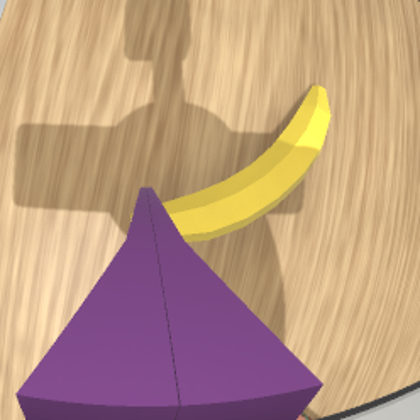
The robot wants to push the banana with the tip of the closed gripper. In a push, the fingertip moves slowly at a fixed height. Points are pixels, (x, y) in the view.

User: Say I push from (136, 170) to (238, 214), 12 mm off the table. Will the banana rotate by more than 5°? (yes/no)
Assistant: yes
